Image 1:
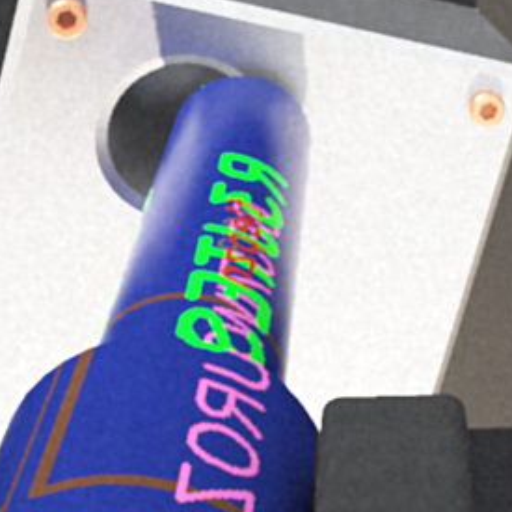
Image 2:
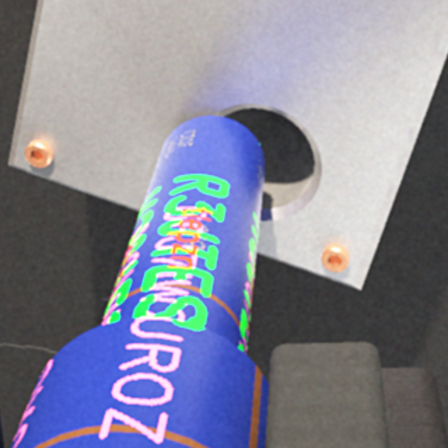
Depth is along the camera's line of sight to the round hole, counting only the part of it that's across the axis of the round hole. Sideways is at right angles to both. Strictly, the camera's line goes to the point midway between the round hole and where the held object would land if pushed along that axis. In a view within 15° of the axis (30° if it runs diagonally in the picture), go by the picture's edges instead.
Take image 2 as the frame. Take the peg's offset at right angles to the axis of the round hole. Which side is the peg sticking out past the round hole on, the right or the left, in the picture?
left
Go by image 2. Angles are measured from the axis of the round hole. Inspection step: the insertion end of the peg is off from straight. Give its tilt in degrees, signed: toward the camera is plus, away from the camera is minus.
-8°
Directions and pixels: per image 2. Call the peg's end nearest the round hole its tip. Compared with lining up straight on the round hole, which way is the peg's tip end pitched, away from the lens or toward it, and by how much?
Away from the lens, 8°
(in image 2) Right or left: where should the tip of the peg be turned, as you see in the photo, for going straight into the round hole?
right
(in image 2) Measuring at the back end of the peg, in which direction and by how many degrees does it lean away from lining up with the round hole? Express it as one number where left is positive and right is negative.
-8°
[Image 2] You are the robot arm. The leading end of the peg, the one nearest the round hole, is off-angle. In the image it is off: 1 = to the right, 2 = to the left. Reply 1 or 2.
2
